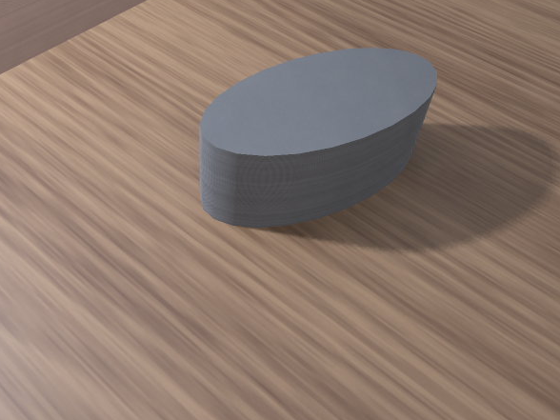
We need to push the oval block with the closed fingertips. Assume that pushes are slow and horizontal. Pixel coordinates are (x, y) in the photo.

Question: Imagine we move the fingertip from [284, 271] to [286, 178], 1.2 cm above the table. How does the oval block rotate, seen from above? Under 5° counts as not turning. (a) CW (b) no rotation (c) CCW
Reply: a
